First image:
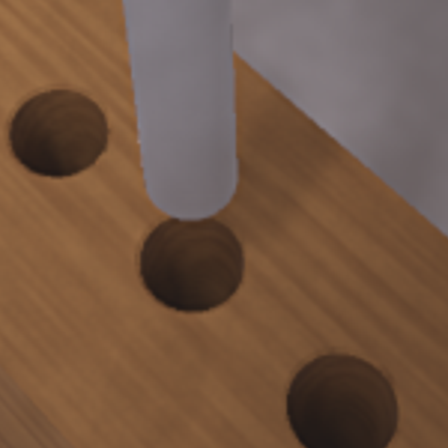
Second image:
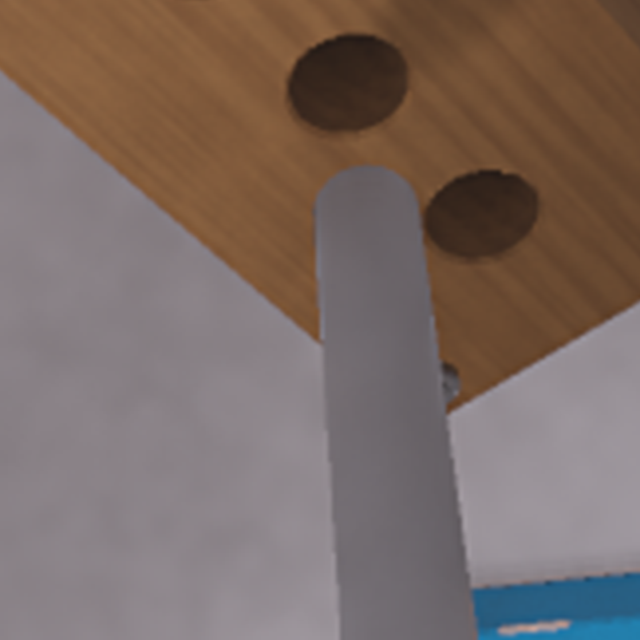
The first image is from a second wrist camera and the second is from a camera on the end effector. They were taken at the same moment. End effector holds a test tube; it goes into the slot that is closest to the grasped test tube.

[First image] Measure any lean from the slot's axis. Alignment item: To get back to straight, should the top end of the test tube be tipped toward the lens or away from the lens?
The top end should be tipped 5° toward the lens.
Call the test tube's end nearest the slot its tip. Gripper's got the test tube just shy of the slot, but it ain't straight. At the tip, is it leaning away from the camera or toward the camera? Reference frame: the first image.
Toward
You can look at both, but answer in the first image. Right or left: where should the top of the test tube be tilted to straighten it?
right
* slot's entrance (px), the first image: (192, 259)
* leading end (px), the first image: (191, 183)
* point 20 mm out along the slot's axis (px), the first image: (197, 170)
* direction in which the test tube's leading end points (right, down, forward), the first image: [0.06, 0.67, 0.74]
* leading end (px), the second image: (364, 204)
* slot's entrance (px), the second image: (349, 87)
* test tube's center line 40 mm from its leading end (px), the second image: (397, 525)
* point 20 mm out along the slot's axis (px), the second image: (374, 229)
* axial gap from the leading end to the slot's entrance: 17.0 mm
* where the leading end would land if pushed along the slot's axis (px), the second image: (344, 85)
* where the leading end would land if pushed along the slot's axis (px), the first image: (187, 258)
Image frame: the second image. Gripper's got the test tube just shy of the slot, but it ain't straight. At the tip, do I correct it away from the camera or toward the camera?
Toward
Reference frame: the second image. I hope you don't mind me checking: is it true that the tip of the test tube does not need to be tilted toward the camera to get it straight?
No
